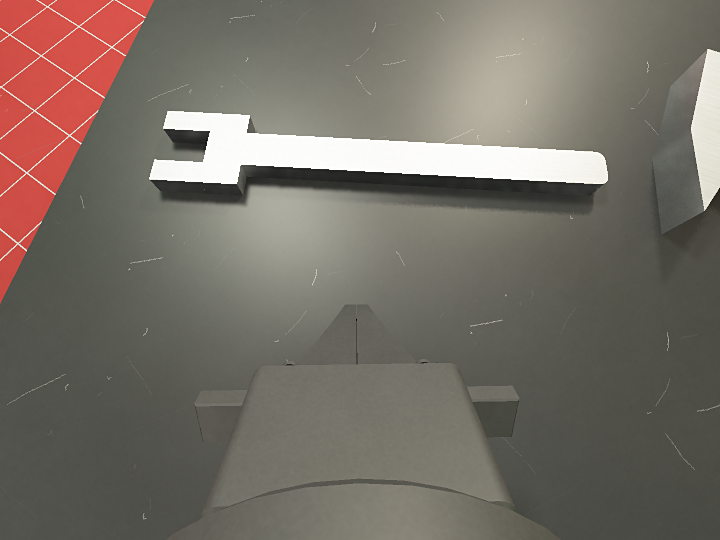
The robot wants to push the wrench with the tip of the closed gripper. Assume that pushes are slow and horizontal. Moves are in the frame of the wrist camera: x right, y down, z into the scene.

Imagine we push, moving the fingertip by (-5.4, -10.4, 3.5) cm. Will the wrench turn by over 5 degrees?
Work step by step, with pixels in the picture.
The push goes from (356, 310) to (251, 101).
In the picture, it goes mostly up.
The center of mass is at (360, 161).
The push's line passes left of the center of mass.
Pushing up, left of the center of mass, turns it clockwise.
Answer: Yes.
